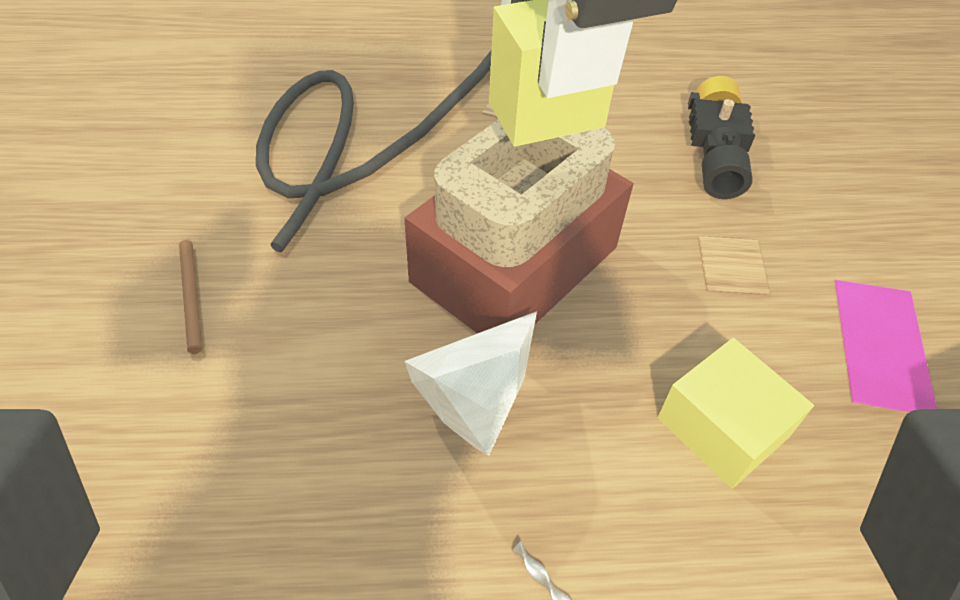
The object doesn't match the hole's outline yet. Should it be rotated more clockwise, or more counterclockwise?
It should be rotated more counterclockwise.
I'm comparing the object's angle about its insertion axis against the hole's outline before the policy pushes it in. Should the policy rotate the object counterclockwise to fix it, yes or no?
Yes.
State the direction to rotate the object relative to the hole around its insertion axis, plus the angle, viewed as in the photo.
counterclockwise, 29°
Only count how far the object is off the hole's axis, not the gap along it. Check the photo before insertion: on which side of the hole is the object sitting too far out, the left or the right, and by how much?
The right, 6.0 mm
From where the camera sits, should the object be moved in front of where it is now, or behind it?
behind
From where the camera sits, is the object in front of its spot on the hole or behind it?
in front
